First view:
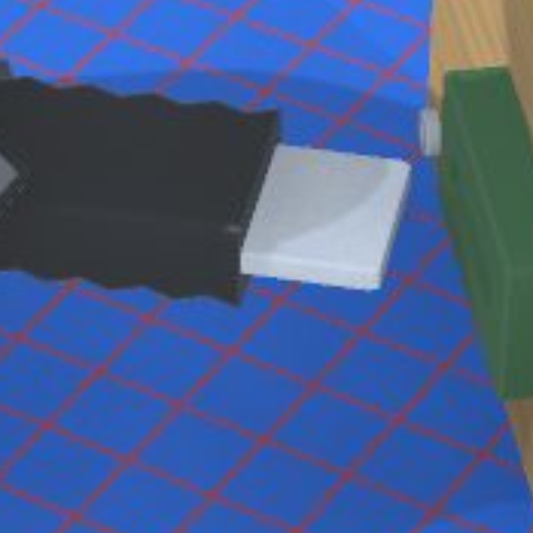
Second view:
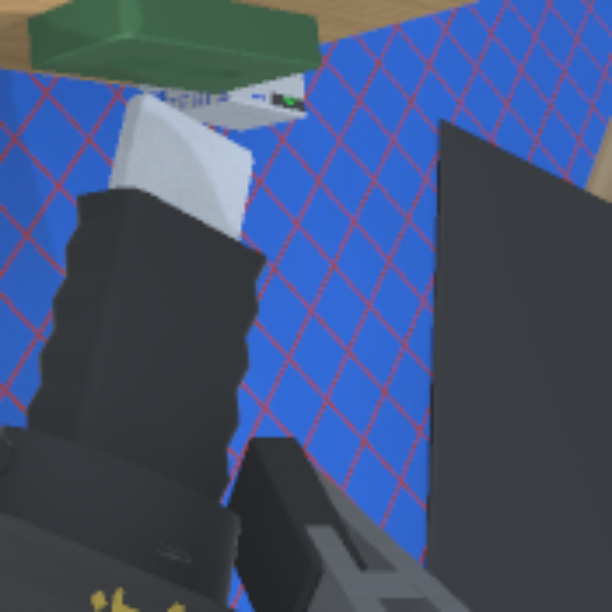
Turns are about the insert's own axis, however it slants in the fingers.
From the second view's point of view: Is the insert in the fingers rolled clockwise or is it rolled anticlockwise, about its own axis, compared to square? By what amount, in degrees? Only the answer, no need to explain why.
25° clockwise
